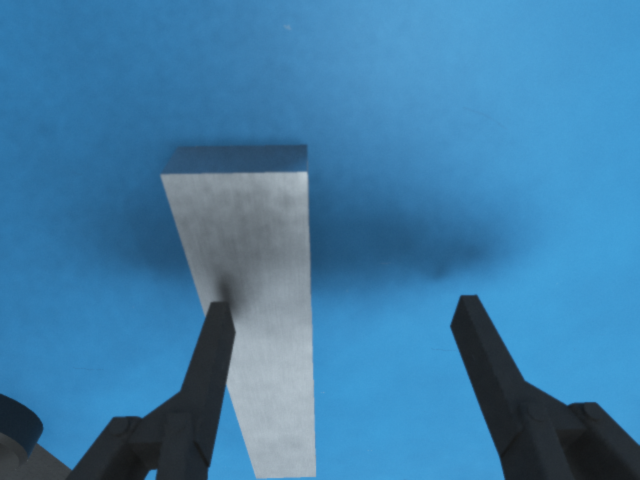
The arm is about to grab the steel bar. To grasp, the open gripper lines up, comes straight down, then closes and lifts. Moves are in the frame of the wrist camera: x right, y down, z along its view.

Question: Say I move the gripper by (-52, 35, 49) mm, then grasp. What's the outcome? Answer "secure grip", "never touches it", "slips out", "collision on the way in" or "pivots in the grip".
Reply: secure grip

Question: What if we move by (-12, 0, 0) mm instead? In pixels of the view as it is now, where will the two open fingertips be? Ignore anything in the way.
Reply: (201, 317) and (424, 311)

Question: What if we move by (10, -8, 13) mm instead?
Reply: (265, 291) and (468, 285)

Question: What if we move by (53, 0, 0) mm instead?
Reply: (372, 319) and (594, 312)

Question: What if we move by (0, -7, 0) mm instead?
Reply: (232, 298) and (454, 292)

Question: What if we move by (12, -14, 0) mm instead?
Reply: (263, 279) and (485, 273)
